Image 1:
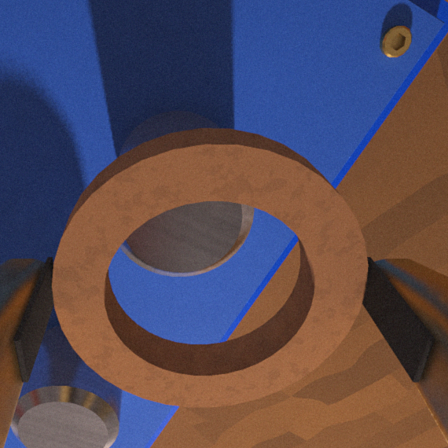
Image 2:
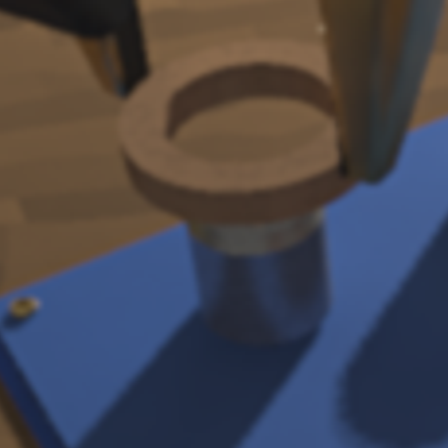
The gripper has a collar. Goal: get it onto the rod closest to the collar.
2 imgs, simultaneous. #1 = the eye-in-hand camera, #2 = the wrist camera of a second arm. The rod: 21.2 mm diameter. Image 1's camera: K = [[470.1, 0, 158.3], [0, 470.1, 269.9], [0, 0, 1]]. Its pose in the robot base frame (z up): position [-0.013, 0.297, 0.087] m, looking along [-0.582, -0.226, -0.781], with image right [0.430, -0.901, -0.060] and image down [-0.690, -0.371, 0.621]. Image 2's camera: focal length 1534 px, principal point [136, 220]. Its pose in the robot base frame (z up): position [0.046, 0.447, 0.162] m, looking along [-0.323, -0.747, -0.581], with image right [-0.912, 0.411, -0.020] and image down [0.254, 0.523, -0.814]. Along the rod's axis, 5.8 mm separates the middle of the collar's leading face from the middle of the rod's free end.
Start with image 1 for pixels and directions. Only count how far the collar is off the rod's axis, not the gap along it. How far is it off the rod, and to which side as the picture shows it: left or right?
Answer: 2.2 mm to the right
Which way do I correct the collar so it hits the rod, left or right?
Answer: left
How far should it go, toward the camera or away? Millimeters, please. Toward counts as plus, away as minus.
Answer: +5.1 mm
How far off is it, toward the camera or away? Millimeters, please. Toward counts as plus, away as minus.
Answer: -5.1 mm
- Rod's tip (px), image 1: [181, 221]
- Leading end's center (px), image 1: [204, 270]
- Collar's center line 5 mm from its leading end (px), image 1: [207, 291]
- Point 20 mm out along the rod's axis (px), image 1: [189, 303]
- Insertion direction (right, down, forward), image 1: [0.00, -0.52, 0.85]
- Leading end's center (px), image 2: [252, 146]
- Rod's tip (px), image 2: [253, 199]
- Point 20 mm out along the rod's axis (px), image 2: [239, 90]
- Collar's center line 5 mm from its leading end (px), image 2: [248, 120]
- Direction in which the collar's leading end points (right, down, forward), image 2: [0.15, 0.77, 0.62]
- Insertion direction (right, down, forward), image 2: [0.15, 0.77, 0.62]
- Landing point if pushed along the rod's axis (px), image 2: [256, 176]
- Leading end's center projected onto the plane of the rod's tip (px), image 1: [200, 250]
